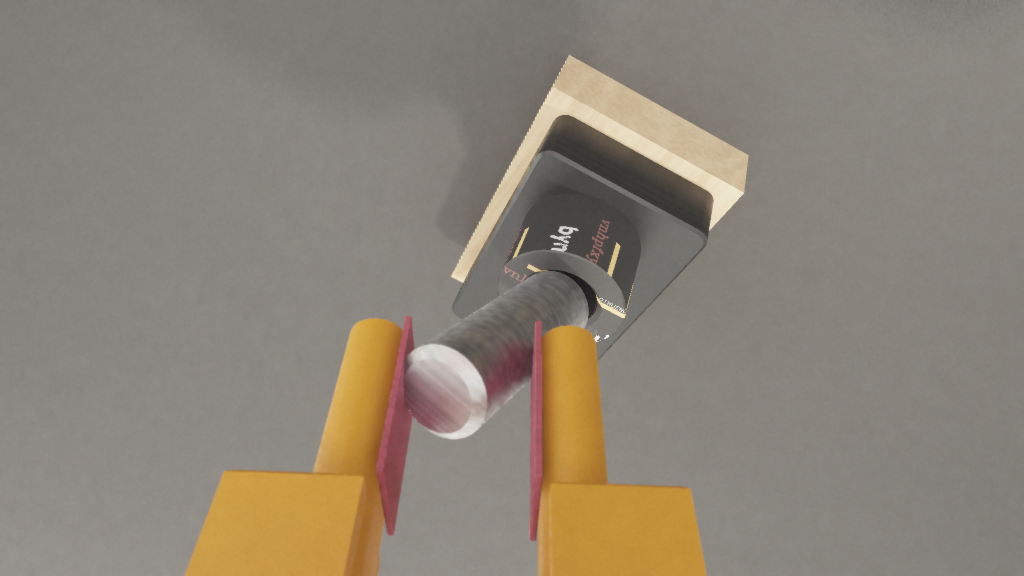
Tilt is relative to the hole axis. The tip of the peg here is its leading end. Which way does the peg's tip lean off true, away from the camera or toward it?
Away

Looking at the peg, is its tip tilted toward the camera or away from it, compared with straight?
away

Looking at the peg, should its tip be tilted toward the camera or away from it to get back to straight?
toward

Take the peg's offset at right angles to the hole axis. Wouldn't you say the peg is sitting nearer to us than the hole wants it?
Yes

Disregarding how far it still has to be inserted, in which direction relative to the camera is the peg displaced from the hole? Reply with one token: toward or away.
toward

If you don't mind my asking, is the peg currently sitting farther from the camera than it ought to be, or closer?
closer

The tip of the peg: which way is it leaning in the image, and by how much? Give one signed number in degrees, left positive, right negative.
-15°
